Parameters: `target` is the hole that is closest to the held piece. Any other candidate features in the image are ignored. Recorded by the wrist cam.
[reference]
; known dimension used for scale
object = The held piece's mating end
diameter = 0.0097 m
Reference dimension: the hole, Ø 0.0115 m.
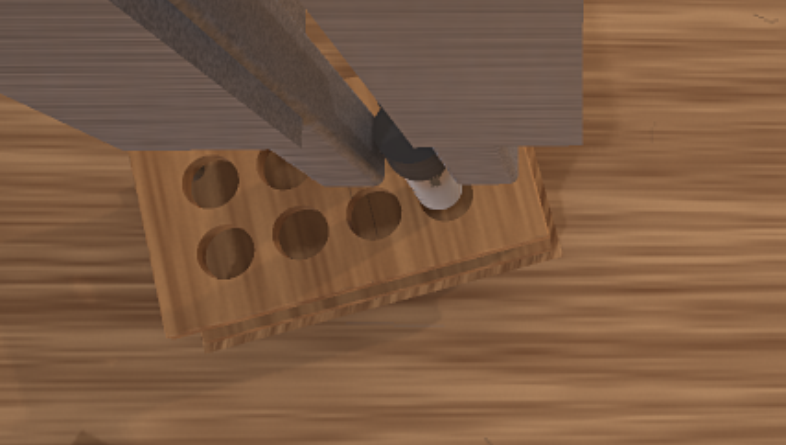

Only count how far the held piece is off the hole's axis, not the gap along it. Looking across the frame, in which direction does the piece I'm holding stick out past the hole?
To the left.
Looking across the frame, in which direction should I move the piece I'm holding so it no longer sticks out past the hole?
To the right.
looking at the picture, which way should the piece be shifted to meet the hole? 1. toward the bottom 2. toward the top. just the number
1
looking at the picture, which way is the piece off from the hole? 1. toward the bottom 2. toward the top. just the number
2
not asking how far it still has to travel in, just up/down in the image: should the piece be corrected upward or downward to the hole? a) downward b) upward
a
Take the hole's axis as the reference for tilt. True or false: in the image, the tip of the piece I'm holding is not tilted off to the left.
False
